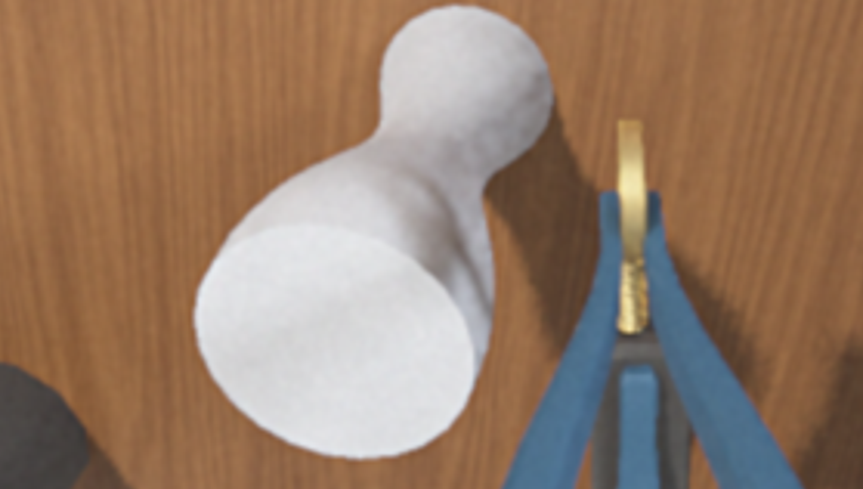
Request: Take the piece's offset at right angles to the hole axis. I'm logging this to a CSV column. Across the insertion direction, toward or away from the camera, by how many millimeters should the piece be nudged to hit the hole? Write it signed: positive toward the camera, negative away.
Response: -9
